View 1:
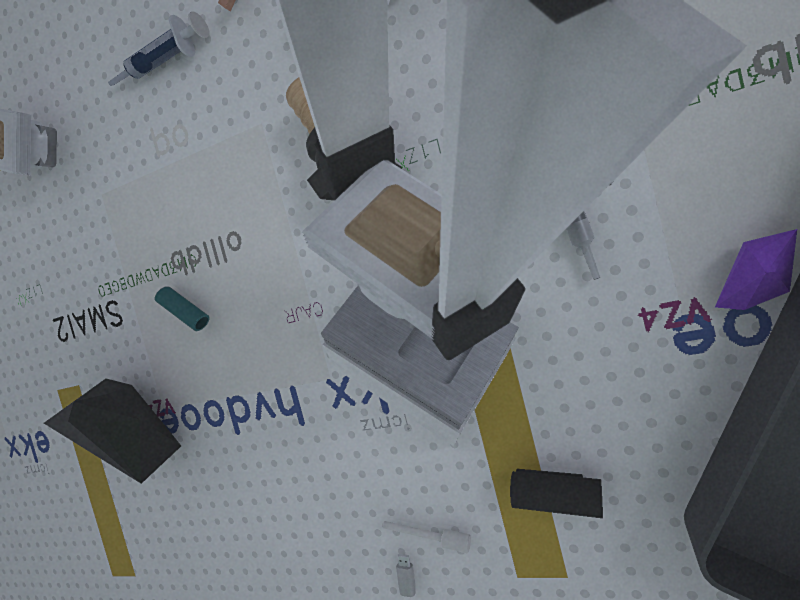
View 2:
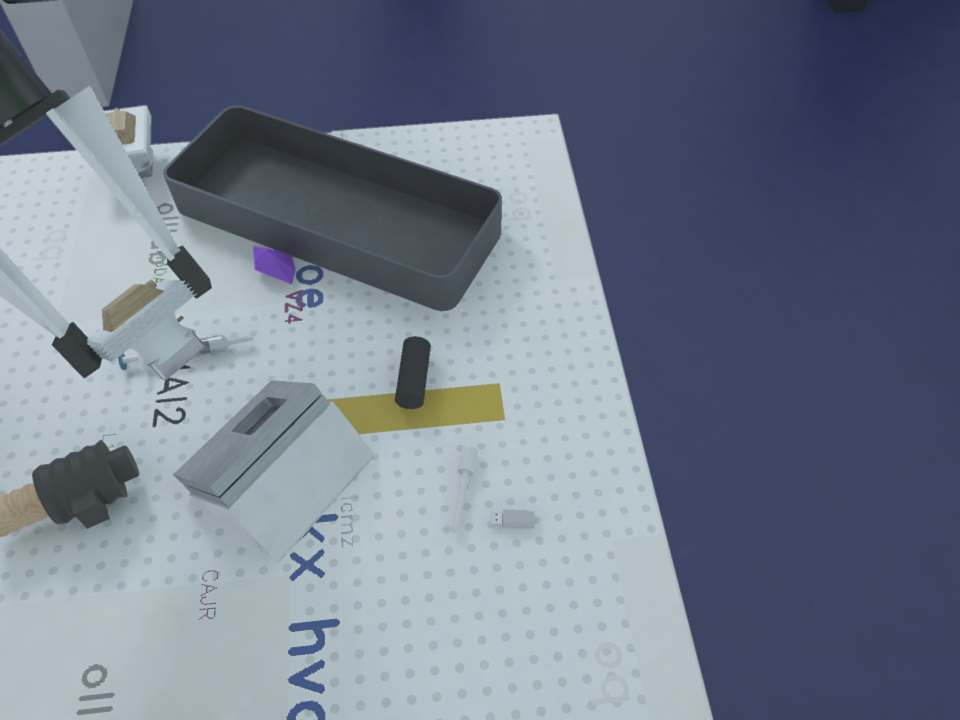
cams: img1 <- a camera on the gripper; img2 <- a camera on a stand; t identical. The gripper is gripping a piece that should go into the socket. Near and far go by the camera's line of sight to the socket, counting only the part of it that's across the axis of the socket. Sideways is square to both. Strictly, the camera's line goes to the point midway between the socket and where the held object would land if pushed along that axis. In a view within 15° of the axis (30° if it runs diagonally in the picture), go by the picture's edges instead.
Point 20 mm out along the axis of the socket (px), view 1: (439, 331)
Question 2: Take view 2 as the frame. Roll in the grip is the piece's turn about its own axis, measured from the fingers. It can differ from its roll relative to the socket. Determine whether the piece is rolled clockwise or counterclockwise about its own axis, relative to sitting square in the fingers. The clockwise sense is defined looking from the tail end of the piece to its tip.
Counterclockwise
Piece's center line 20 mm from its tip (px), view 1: (406, 259)
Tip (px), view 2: (178, 361)
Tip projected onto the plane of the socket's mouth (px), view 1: (408, 334)
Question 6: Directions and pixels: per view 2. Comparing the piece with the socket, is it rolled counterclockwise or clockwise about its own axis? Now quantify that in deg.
Clockwise, 6°
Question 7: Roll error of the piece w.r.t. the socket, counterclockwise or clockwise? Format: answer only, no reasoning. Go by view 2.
Clockwise
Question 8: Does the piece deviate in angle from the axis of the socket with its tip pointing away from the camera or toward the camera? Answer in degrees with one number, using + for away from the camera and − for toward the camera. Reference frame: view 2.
0
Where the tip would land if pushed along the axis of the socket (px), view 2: (242, 434)
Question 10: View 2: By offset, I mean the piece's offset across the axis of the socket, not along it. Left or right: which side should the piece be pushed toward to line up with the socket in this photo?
right
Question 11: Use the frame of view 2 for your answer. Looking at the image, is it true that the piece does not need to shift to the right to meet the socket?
No
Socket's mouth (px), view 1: (437, 345)
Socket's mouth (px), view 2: (259, 415)
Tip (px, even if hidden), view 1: (407, 283)
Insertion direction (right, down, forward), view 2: [0.51, 0.75, 0.43]
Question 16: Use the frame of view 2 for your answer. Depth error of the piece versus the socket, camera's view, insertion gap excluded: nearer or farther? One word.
nearer
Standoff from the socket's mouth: 58 mm
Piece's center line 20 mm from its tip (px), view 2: (155, 335)
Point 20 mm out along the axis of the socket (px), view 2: (238, 391)
